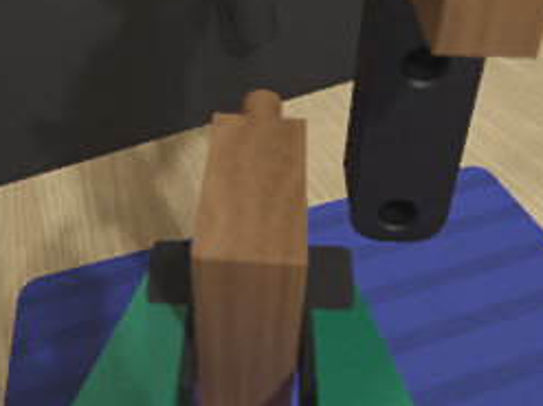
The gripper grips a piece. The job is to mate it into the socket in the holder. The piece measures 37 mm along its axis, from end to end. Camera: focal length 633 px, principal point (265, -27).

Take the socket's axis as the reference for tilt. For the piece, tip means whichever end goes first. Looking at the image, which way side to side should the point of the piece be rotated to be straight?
Left
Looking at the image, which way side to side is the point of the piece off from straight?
Right
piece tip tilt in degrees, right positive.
3
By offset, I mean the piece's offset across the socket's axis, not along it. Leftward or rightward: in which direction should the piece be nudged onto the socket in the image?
Rightward
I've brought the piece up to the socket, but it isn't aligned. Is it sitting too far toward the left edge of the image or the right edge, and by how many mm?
The left edge, 30.1 mm
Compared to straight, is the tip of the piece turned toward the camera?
Yes
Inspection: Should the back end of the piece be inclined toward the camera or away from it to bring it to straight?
The back end should be inclined 4° toward the camera.
